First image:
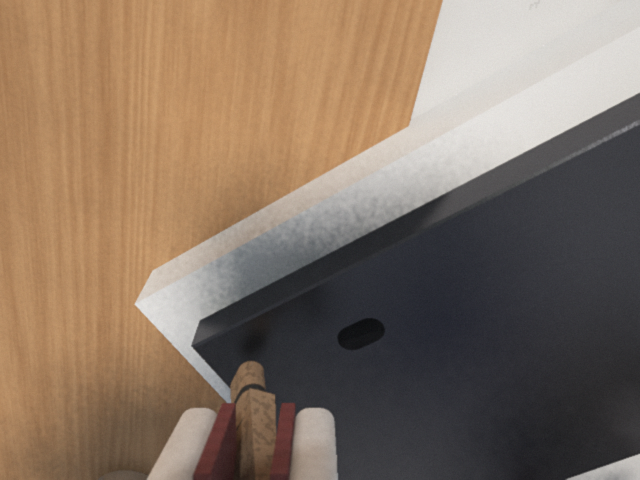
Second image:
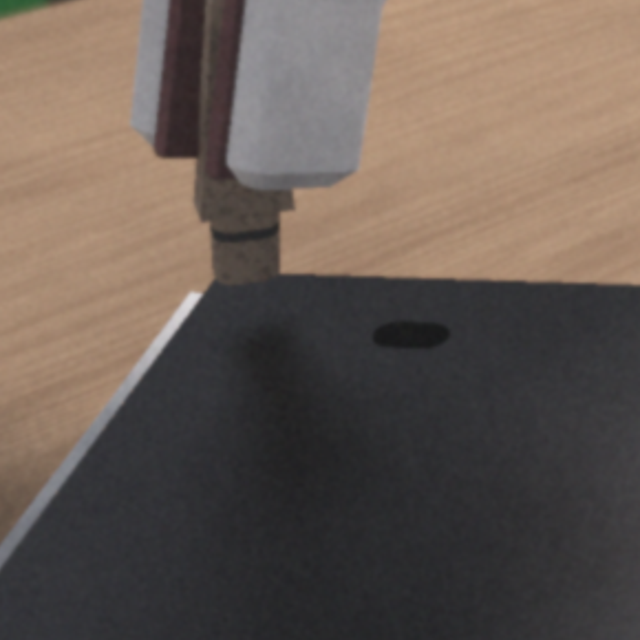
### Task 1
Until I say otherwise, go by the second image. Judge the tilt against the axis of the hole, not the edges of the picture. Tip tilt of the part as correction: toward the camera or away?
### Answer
As correction, the tip should be tilted 7.1° toward the camera.
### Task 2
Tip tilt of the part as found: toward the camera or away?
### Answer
As found, the tip is tilted 7.1° away from the camera.
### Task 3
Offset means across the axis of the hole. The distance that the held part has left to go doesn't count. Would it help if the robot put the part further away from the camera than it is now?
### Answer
No
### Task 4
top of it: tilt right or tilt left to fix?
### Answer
left
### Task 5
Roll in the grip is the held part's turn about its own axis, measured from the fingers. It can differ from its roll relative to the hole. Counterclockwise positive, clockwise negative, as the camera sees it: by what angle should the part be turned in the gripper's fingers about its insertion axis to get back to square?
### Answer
26.2°
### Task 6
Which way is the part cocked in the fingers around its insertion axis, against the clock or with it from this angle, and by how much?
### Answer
With the clock, 26.2°
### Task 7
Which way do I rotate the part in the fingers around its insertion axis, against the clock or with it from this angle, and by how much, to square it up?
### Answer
Against the clock, 26.2°
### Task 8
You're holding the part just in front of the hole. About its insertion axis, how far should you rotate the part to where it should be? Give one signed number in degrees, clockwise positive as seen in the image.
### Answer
+32.4°
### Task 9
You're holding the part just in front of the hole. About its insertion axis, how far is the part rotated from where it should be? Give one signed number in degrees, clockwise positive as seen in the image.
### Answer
-32.4°
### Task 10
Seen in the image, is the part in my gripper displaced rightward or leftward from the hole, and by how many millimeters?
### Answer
Leftward, 15.6 mm
